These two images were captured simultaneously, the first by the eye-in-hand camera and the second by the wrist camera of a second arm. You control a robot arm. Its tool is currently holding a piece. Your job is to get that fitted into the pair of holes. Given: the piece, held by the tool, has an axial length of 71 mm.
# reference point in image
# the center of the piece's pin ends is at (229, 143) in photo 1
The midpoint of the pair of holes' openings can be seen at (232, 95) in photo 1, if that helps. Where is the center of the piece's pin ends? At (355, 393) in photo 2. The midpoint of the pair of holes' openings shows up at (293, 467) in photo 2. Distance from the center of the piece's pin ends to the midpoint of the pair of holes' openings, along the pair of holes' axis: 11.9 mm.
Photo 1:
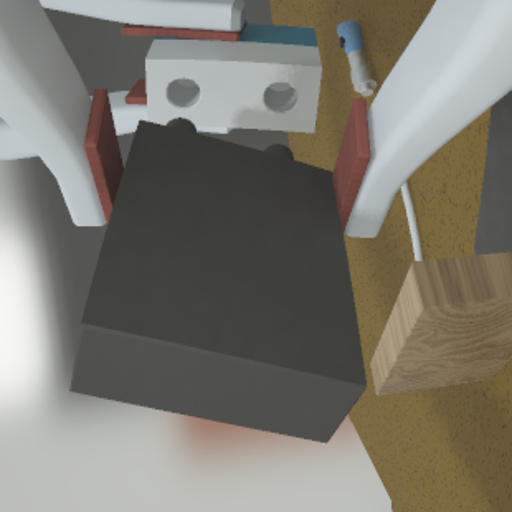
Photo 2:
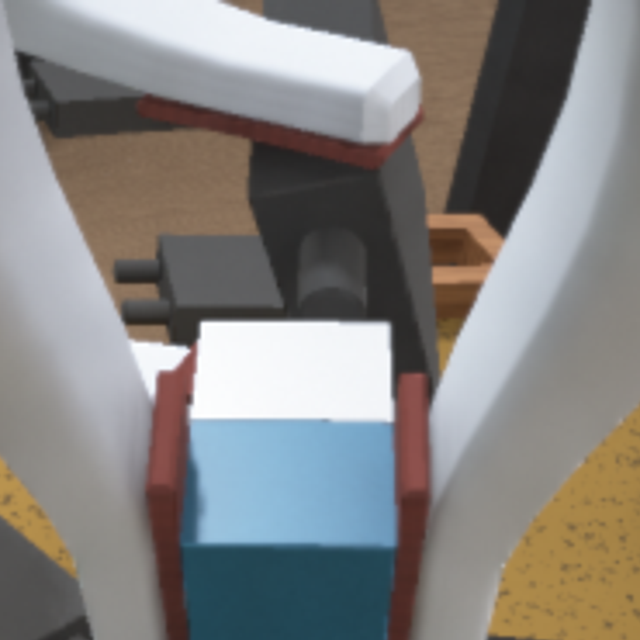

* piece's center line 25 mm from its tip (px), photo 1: (225, 205)
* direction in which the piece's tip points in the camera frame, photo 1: [0.02, -0.77, 0.64]
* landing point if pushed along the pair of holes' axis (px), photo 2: (355, 469)
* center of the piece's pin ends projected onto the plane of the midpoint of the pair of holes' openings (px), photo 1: (232, 119)
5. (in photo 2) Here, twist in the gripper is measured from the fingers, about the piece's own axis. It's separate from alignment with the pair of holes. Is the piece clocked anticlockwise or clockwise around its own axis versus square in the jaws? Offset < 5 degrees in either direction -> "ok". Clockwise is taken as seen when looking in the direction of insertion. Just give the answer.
clockwise
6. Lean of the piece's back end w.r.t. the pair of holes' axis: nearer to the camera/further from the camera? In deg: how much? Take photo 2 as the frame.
1.0 degrees further
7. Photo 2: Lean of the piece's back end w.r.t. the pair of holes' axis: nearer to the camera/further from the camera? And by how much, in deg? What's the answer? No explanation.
1.0 degrees further
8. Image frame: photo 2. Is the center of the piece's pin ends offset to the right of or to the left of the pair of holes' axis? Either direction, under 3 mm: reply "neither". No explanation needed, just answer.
right
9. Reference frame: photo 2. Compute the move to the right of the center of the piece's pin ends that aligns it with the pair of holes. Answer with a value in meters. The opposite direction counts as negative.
-0.0064
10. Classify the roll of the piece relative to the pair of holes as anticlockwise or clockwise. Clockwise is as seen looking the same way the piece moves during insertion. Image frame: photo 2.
clockwise
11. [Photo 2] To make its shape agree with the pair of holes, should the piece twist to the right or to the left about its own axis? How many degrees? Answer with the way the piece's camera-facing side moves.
14.7 degrees right
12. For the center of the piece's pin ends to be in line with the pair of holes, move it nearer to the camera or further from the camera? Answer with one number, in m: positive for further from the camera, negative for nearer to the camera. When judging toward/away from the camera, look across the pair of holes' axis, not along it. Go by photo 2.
-0.0003
